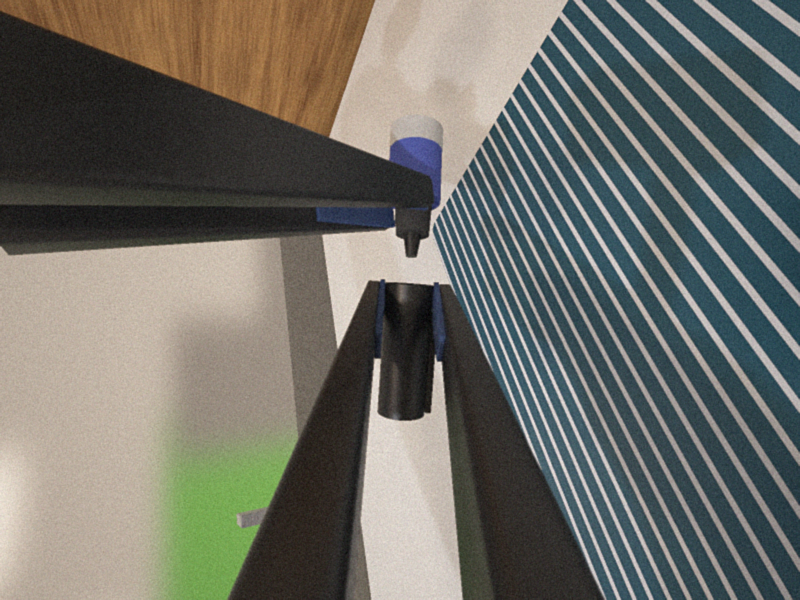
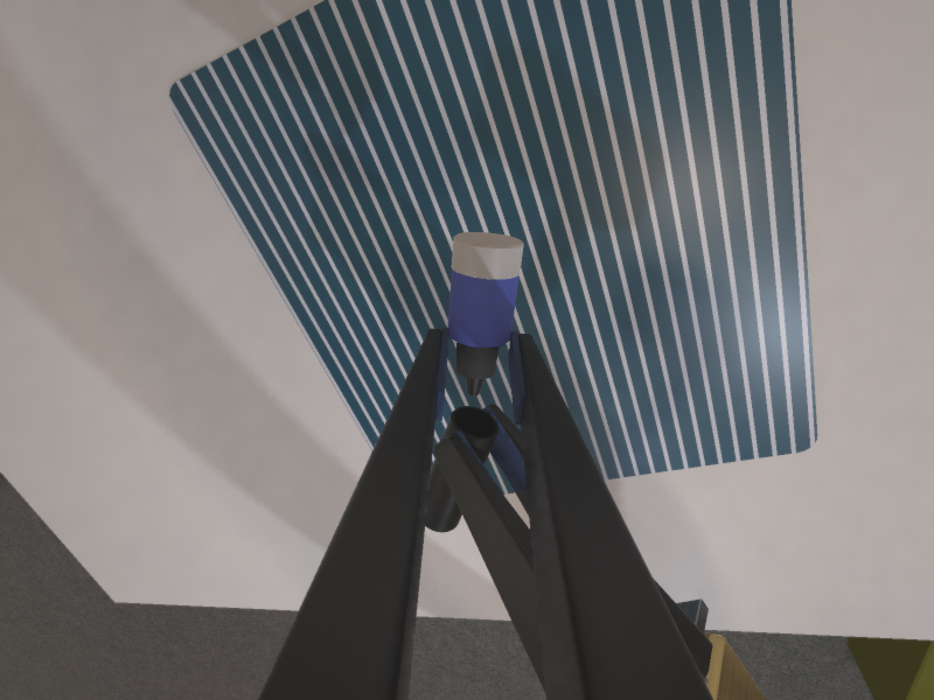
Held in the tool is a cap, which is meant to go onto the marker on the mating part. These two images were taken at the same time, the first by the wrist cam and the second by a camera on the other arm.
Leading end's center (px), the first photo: (409, 283)
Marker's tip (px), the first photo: (411, 256)
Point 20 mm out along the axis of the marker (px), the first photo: (409, 306)
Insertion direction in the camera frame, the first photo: [0.05, -0.98, 0.18]
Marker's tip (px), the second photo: (473, 392)
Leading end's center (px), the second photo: (475, 422)
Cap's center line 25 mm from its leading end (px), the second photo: (455, 470)
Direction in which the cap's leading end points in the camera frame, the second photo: [0.29, -0.82, -0.49]
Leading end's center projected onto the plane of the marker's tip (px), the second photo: (478, 394)
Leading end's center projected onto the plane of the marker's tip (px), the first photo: (411, 254)
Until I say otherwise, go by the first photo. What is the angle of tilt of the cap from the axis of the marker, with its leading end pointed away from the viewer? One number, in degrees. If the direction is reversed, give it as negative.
-14
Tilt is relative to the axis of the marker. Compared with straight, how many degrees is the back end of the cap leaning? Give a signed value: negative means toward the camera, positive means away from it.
+14°
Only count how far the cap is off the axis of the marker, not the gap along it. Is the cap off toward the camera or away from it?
toward
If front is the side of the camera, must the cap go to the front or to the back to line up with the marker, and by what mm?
To the back, 2 mm.
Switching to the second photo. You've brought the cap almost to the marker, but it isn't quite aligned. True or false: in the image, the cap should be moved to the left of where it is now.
True
